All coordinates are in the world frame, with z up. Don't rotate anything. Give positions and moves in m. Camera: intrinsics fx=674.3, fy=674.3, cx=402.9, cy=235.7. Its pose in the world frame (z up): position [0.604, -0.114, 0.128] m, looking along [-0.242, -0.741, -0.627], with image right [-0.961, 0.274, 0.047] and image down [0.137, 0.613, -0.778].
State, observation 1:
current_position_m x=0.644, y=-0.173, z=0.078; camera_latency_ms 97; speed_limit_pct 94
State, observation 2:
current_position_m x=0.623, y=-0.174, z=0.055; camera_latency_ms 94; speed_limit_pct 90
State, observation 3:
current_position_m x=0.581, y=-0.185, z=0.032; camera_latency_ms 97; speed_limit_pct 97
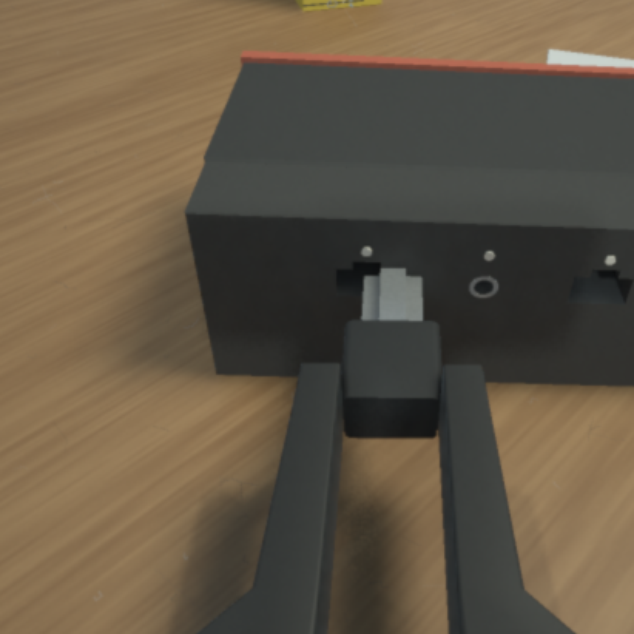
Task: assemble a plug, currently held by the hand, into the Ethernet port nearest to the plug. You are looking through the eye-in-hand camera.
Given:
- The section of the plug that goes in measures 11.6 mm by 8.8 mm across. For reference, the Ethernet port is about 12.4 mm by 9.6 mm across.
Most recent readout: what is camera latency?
97 ms
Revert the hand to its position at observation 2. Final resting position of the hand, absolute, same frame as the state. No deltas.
x=0.623, y=-0.174, z=0.055
